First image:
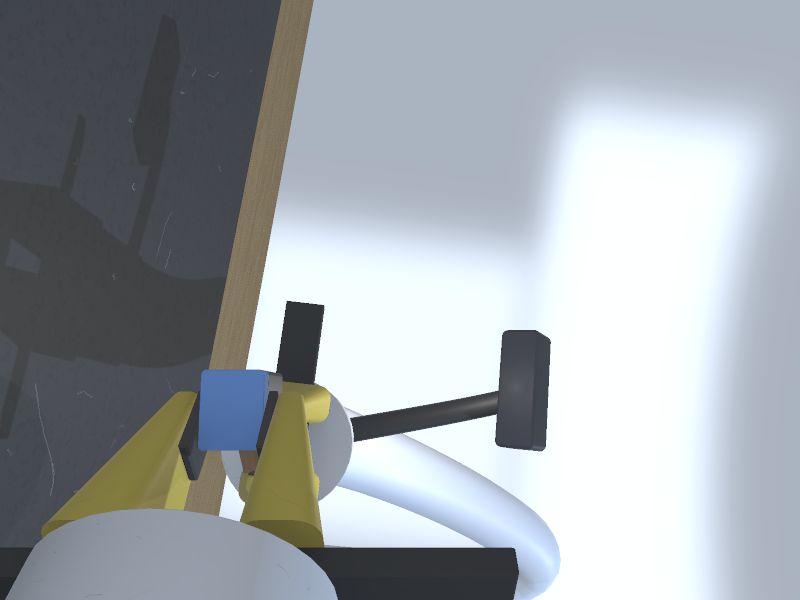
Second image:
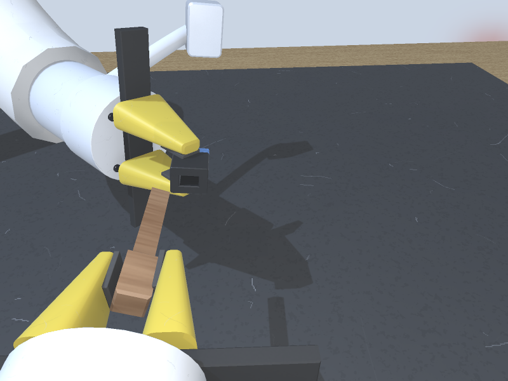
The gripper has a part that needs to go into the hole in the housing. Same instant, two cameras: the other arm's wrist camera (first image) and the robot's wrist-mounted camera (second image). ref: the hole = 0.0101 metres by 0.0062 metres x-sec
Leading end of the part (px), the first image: x=249, y=455
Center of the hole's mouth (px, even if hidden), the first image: x=254, y=408
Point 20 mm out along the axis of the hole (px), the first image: x=268, y=406
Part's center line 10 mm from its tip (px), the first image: x=255, y=453
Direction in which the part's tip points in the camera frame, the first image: [0.06, -0.19, -0.98]
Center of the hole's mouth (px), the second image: x=189, y=181
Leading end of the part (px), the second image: x=159, y=193
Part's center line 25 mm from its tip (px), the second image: x=151, y=225
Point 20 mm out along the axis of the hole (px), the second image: x=186, y=202
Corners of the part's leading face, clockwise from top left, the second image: x=152, y=187, x=170, y=192, x=167, y=200, x=149, y=195
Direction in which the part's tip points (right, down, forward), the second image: [-0.04, -0.59, 0.81]
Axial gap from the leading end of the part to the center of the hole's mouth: 8.6 mm
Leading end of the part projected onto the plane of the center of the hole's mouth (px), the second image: x=161, y=184
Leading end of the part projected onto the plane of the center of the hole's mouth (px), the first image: x=241, y=458
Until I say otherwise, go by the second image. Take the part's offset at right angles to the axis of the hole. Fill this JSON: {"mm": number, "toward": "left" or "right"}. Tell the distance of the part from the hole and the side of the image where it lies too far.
{"mm": 13.6, "toward": "left"}
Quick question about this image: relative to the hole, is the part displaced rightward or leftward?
It's displaced leftward.
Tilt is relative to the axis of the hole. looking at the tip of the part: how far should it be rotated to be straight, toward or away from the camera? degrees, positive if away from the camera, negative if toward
+4°
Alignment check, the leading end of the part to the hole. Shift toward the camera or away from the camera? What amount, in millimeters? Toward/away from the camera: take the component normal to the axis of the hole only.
Toward, 5.0 mm
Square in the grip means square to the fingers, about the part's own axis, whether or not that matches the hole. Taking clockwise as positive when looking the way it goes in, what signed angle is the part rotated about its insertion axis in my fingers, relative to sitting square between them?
22°
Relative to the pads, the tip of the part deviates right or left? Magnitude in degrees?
0°
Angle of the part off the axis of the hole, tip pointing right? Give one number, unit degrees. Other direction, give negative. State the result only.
+2
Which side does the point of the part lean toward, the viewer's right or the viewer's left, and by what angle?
The viewer's right, 2°
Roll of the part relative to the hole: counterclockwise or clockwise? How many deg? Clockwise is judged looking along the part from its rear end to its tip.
Clockwise, 16°
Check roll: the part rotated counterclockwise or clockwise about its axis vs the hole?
Clockwise
